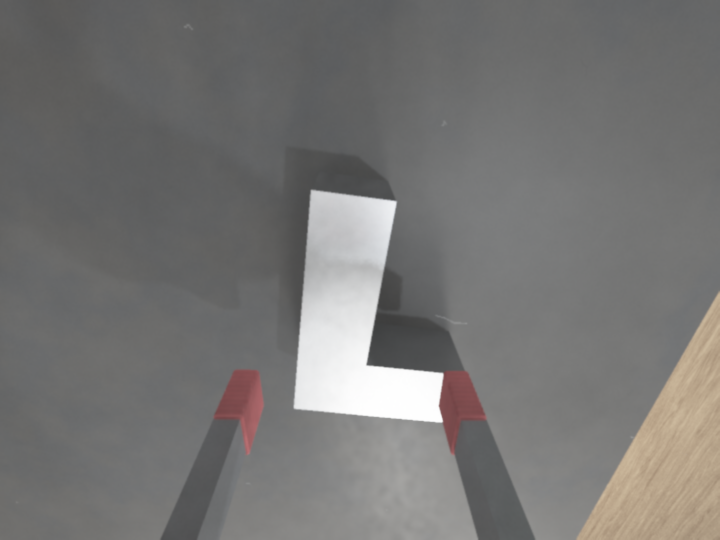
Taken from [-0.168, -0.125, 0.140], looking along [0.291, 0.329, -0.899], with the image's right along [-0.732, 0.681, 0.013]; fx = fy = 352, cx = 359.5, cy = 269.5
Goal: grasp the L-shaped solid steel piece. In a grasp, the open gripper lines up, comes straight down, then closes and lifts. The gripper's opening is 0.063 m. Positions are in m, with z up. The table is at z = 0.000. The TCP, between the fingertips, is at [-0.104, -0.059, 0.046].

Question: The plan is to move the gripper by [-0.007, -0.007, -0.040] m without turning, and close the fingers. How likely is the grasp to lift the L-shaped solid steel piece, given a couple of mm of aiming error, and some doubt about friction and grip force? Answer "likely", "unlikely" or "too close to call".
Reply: likely

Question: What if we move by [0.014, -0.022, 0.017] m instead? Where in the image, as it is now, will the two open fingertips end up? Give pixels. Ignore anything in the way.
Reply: [161, 416] and [371, 417]

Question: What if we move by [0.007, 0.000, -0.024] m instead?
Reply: [265, 353] and [415, 354]

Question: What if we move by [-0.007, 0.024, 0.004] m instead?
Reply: [324, 422] and [499, 423]

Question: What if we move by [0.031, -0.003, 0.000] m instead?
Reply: [202, 426] and [370, 427]

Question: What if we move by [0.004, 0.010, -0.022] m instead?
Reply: [286, 367] and [435, 368]

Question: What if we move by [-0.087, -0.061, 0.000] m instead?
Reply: [305, 38] and [584, 45]
